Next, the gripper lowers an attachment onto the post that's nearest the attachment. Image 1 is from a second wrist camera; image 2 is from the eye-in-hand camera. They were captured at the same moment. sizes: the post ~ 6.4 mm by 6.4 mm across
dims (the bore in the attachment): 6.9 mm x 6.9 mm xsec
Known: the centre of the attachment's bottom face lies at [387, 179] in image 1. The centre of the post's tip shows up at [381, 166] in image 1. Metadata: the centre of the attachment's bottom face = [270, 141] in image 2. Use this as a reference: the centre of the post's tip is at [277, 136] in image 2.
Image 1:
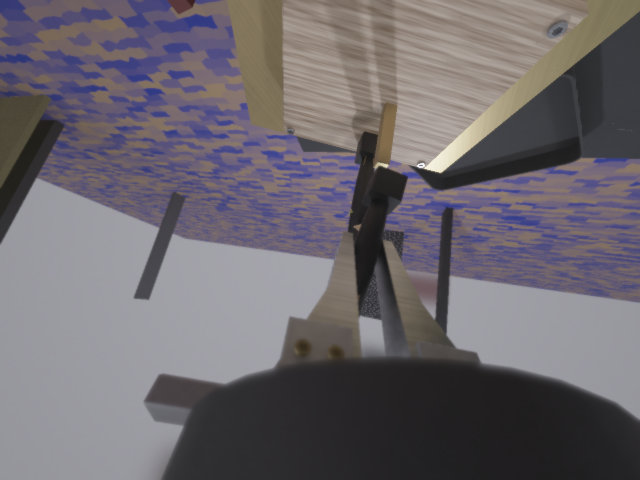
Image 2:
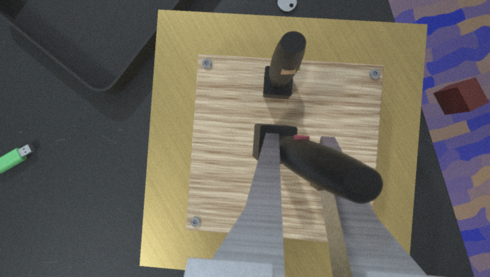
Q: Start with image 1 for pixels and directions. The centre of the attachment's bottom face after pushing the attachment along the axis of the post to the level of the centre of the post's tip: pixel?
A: [389, 165]
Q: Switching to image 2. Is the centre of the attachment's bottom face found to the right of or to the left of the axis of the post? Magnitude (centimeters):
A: left, 0.3 cm
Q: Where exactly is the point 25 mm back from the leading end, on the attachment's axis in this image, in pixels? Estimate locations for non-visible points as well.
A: [284, 148]
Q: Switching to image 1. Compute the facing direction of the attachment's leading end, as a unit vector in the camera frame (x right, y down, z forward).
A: [0.34, -0.88, 0.34]
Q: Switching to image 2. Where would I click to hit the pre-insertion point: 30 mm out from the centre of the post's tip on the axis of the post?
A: [282, 135]
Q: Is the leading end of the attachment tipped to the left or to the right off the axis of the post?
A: left
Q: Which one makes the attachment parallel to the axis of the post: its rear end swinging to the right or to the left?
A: left
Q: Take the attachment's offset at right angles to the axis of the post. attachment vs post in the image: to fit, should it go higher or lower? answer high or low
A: high
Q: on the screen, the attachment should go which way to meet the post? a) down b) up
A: b
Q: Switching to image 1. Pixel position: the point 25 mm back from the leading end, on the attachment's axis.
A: [374, 222]
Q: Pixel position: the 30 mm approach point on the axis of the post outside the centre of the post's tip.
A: [373, 221]
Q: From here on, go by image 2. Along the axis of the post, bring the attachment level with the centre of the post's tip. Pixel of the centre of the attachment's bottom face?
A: [269, 141]
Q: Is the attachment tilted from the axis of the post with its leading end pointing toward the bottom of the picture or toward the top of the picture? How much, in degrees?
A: up, 5°
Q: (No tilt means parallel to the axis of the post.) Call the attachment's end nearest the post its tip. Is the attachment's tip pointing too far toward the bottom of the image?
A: No
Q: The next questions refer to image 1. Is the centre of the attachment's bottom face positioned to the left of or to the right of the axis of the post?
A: right
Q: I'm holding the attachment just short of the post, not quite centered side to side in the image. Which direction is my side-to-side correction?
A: Leftward.
